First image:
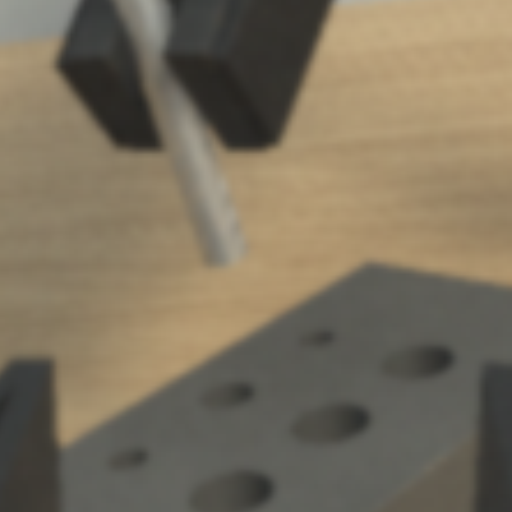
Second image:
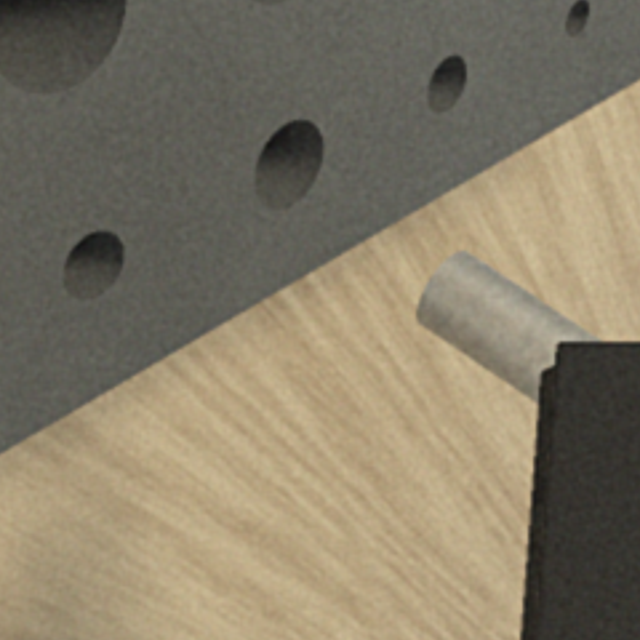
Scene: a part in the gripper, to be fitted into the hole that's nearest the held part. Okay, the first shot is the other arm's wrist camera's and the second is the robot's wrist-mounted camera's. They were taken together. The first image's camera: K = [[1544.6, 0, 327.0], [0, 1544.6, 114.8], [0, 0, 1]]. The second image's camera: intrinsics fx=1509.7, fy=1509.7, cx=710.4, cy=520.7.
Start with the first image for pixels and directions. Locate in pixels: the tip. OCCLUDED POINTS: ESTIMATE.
[226, 258]
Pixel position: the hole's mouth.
[227, 395]
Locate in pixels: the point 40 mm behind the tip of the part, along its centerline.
[151, 34]
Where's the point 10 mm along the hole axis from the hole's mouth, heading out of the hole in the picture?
[217, 342]
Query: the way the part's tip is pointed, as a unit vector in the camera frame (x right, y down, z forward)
[0.29, 0.93, 0.21]
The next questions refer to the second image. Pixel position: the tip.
[444, 288]
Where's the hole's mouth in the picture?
[289, 165]
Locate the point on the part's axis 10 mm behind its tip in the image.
[534, 348]
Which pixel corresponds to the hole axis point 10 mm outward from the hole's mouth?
[369, 208]
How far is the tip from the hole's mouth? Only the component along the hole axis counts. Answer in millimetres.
23 mm
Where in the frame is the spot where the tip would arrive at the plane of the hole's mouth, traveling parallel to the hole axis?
[251, 180]
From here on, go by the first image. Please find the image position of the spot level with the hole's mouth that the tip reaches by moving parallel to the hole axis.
[249, 383]
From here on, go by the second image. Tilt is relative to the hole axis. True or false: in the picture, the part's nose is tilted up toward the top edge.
True
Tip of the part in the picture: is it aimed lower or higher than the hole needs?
higher
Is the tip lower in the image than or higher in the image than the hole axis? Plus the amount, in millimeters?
lower, 3 mm
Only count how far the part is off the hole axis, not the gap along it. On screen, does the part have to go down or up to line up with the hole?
Up
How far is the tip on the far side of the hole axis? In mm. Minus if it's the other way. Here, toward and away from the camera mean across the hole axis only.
-4
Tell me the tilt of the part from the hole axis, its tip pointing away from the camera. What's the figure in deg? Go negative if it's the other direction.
-8
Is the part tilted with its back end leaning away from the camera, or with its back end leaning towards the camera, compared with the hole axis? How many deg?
away, 8°
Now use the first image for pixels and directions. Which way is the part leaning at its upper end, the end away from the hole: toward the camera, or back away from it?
Back away from it
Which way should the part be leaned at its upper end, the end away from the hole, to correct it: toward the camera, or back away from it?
Toward the camera
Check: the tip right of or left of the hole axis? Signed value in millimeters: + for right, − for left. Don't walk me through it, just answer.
4
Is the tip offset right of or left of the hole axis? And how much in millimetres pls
right, 4 mm
